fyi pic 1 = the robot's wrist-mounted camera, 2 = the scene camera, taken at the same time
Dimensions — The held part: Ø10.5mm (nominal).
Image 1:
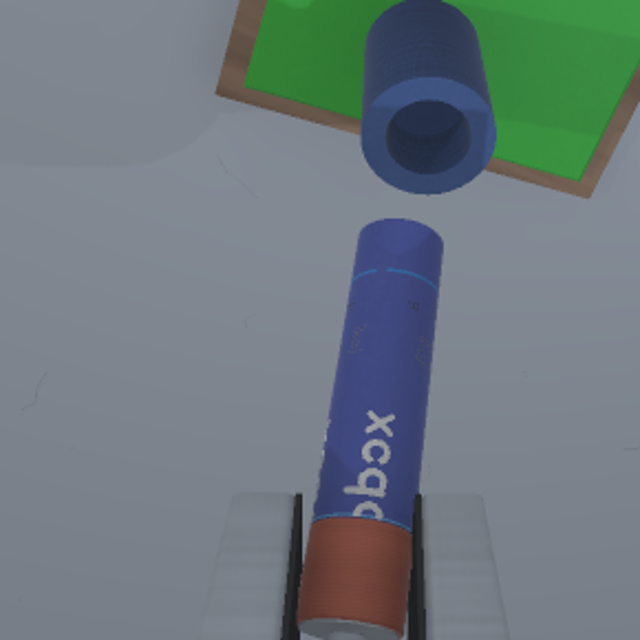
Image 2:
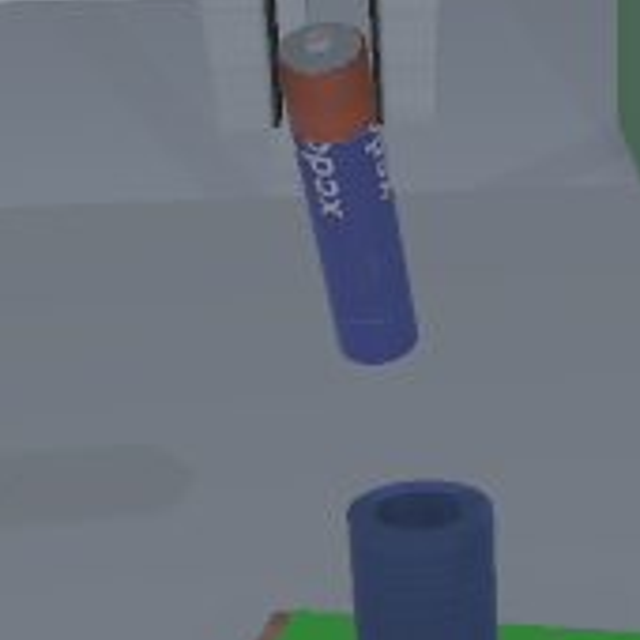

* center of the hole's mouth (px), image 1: [428, 138]
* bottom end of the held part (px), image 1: [401, 240]
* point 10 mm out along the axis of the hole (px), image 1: [431, 175]
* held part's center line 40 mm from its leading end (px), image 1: [354, 588]
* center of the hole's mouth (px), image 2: [420, 509]
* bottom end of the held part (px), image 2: [378, 339]
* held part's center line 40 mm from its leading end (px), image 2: [325, 76]
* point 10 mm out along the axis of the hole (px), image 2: [416, 440]
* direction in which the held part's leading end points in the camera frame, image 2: [0.08, 0.66, 0.74]
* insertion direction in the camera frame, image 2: [0.02, 0.90, 0.44]
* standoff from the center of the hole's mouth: 24.5 mm
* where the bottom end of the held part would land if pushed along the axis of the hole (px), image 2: [389, 512]
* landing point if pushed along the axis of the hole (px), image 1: [399, 139]
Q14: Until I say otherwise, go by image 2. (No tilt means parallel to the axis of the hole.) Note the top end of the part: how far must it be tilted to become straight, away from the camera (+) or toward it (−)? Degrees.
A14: 22°
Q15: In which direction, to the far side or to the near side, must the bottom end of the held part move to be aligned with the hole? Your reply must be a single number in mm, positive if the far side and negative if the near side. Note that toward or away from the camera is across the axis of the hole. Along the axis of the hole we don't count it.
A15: 0.5
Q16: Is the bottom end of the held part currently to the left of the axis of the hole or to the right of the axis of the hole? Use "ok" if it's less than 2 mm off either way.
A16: left
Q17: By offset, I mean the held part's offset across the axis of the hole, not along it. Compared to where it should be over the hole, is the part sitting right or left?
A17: left
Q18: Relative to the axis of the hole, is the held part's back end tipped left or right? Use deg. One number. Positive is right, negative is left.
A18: -6
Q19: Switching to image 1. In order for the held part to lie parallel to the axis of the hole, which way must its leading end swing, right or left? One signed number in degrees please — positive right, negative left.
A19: -8
